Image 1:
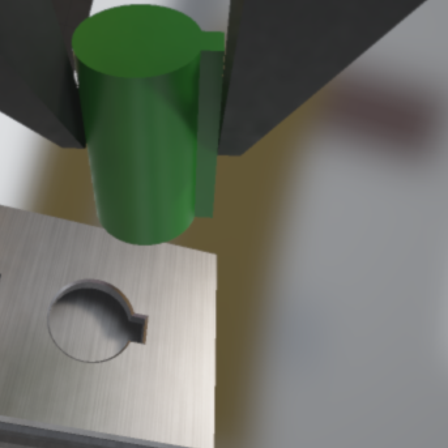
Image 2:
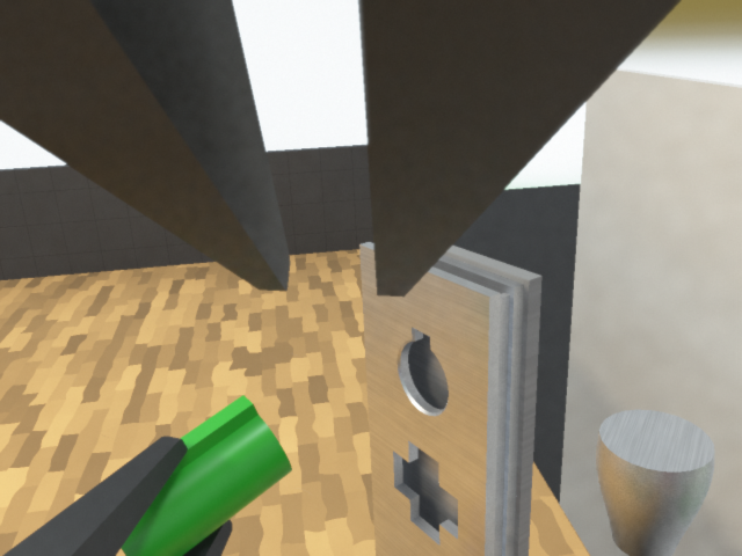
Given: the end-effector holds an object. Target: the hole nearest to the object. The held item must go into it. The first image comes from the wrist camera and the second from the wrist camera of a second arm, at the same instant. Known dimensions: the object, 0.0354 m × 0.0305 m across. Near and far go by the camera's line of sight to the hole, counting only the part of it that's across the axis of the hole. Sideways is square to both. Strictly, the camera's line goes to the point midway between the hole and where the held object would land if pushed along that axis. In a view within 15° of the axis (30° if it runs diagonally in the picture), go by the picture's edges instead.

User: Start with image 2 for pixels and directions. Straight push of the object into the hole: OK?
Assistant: No. Tilt the object's tail end 13.7° toward the top of the picture and 10.4° toward the viewer, pivoting on its tip. Shift the object 1.5 mm toward the bottom of the picture and 1.0 mm away from the viewer. Then push it straight in.
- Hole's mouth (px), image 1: (92, 318)
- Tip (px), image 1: (146, 204)
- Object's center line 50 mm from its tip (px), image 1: (139, 72)
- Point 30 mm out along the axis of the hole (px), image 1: (108, 279)
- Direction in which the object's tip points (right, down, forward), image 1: [-0.01, 0.73, 0.68]
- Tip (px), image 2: (267, 438)
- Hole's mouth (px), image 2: (421, 377)
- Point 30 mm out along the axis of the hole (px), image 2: (365, 401)
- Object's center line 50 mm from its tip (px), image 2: (149, 524)
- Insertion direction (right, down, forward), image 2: [0.81, -0.24, 0.54]
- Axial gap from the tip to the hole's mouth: 75.3 mm
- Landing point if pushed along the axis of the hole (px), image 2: (421, 374)
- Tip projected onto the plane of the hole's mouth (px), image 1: (96, 319)
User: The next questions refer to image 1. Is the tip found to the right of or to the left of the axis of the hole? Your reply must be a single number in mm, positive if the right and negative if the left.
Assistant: 1.7
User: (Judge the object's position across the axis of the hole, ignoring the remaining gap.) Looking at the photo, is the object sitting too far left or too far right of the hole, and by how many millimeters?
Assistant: Too far right, 1.7 mm
